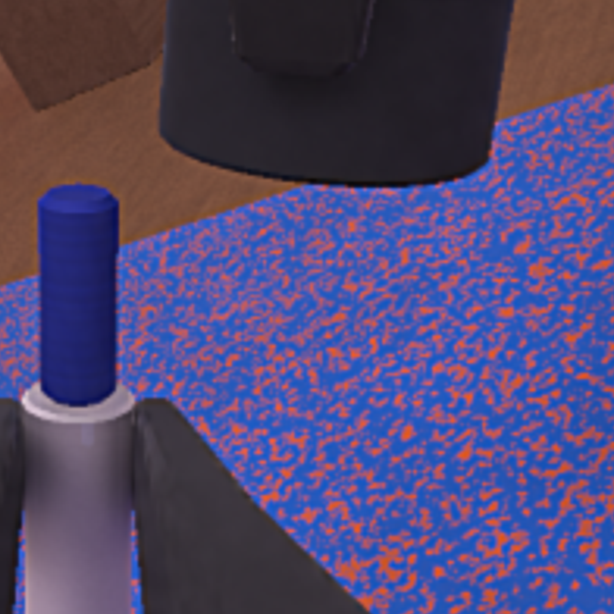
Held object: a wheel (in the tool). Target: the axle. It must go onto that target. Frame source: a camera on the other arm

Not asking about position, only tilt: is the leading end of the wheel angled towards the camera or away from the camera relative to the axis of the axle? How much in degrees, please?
towards, 1°
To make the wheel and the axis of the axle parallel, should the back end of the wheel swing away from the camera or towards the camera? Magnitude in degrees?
towards, 1°
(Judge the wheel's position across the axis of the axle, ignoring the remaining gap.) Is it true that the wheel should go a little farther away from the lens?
No
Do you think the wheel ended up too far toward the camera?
No
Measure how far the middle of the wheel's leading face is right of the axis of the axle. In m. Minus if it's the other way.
+0.0268
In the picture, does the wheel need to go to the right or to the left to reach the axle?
It needs to go to the left.
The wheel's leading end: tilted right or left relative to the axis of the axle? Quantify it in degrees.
left, 3°
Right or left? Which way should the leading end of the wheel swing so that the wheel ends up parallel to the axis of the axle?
right
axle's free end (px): [78, 192]
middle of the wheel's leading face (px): [320, 145]
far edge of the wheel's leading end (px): [310, 111]
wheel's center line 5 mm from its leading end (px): [325, 102]
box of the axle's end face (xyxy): [47, 184, 109, 201]
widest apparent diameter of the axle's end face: 62 px
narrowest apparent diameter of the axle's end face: 18 px
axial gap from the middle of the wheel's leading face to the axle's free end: 0.0031 m
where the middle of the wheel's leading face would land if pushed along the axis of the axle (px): [319, 172]
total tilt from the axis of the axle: 3°
